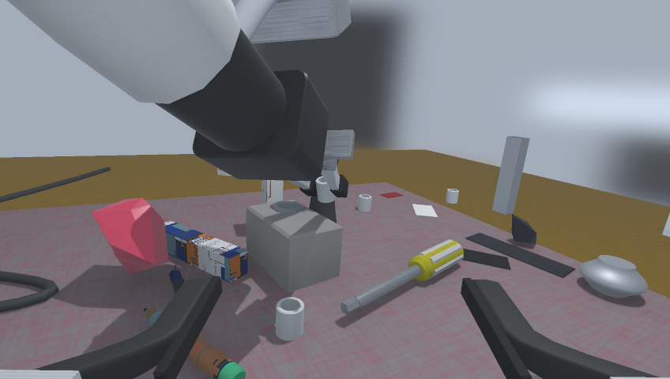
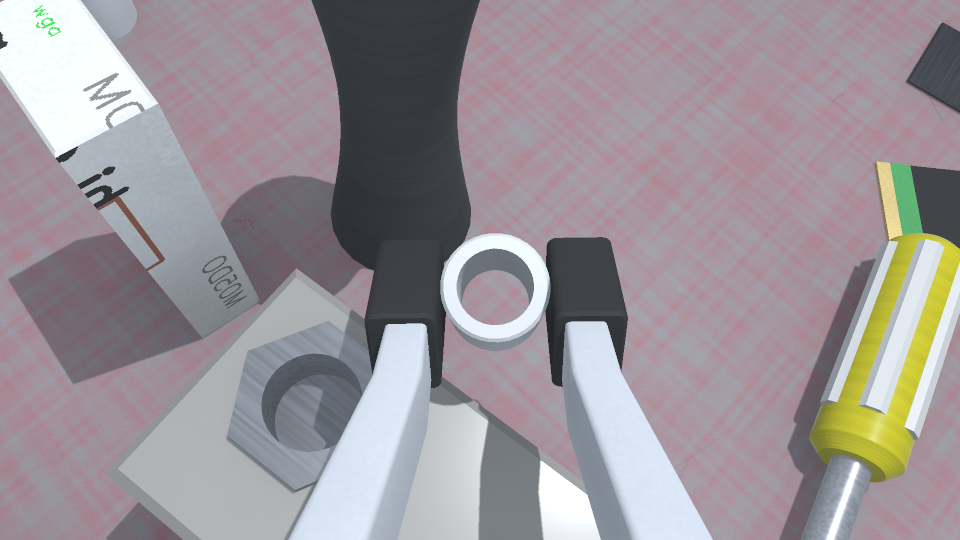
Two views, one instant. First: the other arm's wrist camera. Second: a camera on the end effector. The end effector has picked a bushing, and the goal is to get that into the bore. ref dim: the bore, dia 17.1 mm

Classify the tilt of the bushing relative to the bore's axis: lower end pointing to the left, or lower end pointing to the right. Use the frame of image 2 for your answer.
right
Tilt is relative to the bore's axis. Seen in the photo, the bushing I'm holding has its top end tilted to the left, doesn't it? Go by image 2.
Yes
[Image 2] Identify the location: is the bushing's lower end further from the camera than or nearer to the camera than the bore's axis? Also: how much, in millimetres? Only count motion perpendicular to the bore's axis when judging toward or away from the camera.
14.5 mm further
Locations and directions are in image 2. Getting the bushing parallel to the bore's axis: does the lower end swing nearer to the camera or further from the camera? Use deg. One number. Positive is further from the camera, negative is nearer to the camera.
-13
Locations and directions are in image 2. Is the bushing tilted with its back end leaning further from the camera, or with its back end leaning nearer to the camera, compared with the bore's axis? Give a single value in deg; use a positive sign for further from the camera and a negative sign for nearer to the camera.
-13
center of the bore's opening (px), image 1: [287, 205]
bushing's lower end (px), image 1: [327, 198]
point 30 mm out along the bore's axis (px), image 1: [288, 172]
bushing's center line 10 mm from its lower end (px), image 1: [326, 188]
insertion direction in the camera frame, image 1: [-0.07, 0.96, 0.27]
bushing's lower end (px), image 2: [495, 302]
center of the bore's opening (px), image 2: [312, 401]
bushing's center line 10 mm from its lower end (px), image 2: [495, 294]
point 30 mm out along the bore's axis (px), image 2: [285, 349]
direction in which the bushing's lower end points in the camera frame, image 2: [0.02, 0.18, 0.98]
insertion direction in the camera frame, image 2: [-0.08, 0.39, 0.92]
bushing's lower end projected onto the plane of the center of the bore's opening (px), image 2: [491, 316]
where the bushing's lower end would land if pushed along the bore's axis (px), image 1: [326, 205]
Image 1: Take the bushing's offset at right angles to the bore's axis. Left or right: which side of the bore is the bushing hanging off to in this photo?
right
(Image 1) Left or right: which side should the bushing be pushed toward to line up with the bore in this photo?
left
